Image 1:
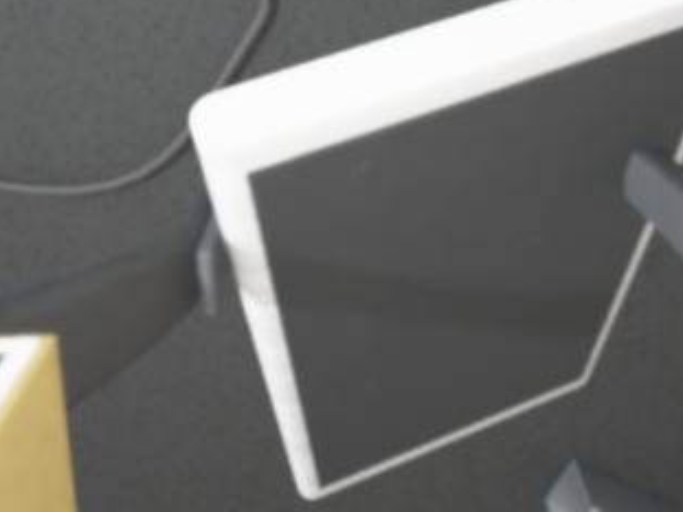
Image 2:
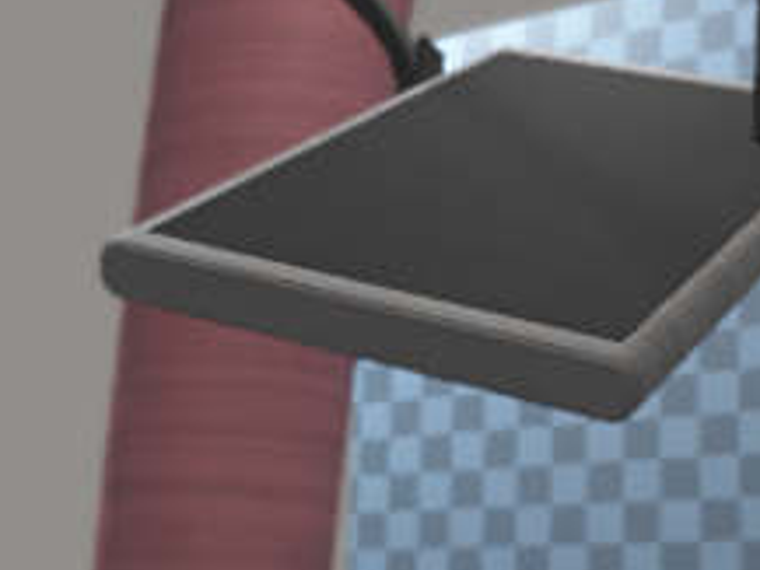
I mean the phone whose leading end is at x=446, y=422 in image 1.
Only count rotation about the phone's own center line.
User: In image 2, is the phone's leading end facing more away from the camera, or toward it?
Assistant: toward
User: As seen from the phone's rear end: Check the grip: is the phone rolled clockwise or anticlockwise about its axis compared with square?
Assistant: anticlockwise
